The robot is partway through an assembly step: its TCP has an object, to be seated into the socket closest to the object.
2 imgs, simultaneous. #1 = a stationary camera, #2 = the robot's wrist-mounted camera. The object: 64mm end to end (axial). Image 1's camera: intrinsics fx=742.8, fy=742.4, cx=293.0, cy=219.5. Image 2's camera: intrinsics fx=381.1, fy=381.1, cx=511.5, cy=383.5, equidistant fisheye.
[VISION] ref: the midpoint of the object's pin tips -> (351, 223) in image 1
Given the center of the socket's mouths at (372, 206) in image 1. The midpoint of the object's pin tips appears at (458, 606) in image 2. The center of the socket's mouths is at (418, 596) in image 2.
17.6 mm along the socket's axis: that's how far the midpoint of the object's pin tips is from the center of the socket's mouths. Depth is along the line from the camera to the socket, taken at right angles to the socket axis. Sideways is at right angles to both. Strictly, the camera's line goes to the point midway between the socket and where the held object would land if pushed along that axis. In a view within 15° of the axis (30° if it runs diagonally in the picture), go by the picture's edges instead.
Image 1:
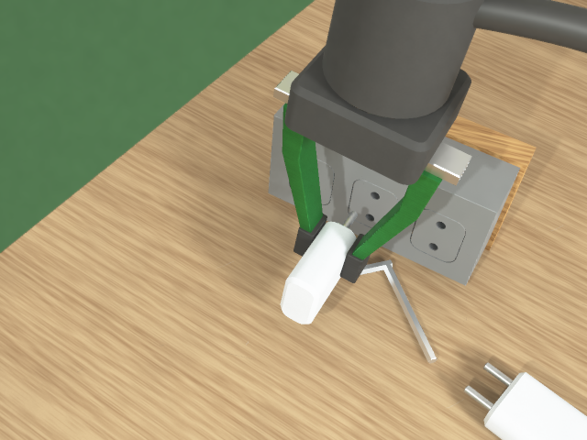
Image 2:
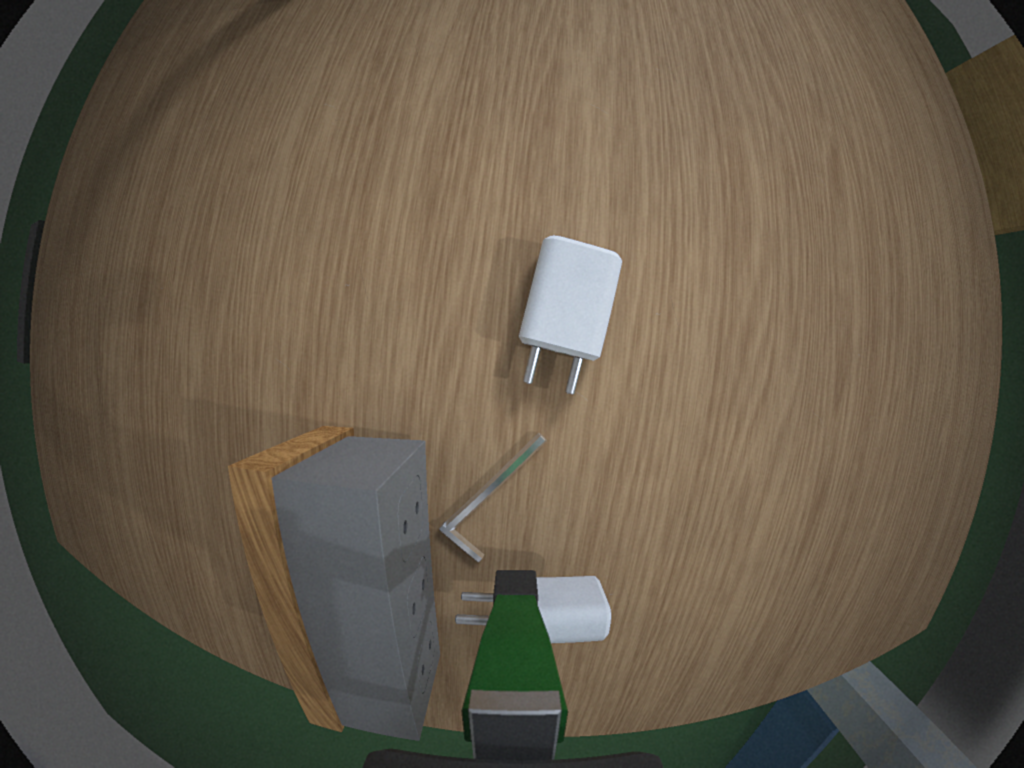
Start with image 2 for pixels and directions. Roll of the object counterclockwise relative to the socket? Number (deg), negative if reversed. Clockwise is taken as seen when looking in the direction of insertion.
-4
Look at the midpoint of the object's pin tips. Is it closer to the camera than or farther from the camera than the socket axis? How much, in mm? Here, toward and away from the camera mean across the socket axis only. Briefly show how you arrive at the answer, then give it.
Image 2: leading end at (458, 606), socket at (418, 596)
Image 1: leading end at (351, 223), socket at (372, 206)
Let g be the gap along the axis, d the offset away from image 2's camera, and s the offset downward in image 2
s ≈ 3.3 mm
In image 2 it looks 18.0 mm out along the axis: 0.97 g + 0.23 d = 18.0
In image 1 it looks 14.6 mm out along the axis: 0.76 g + 0.6 d - 0.27 s = 14.6
Solving: g = 17.8 mm, d = 3.3 mm
=> farther, 3.3 mm
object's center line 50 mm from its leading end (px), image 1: (310, 285)
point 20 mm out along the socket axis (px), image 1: (357, 229)
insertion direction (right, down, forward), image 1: [0.49, -0.64, 0.60]
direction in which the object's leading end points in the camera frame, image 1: [0.48, -0.64, 0.60]
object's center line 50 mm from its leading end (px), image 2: (571, 608)
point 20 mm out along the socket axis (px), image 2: (463, 600)
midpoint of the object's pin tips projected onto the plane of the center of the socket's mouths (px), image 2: (420, 603)
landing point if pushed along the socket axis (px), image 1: (364, 204)
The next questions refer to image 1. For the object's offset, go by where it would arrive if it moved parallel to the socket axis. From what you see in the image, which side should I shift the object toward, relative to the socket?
The right
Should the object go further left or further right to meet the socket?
right
